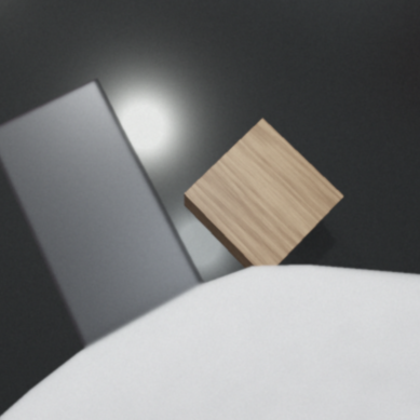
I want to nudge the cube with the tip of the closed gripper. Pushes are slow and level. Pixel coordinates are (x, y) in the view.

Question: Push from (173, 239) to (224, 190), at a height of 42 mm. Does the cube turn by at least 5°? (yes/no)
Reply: yes
